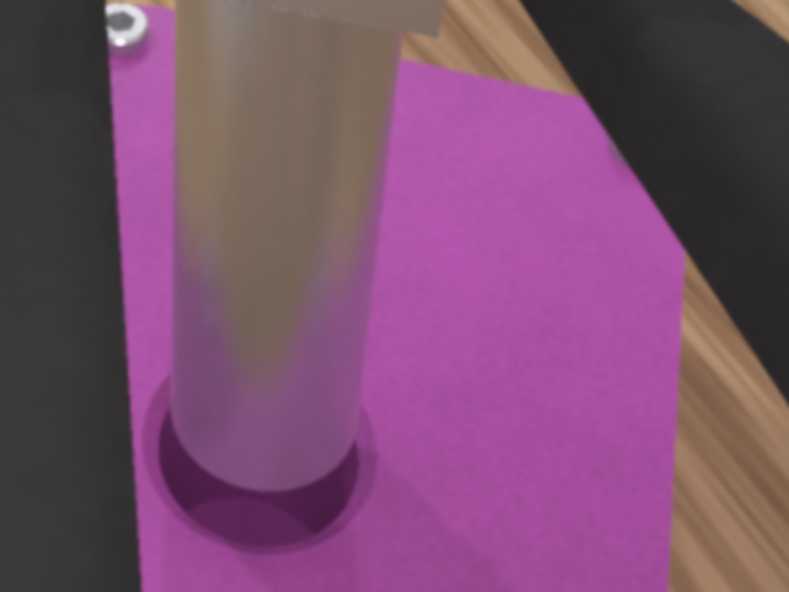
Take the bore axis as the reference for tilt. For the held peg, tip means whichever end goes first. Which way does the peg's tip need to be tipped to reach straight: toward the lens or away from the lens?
Away from the lens, by 2°.

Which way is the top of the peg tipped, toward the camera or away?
away

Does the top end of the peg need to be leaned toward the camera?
Yes

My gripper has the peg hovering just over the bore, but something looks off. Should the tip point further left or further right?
Further left.

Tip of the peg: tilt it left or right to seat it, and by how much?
Left by 2°
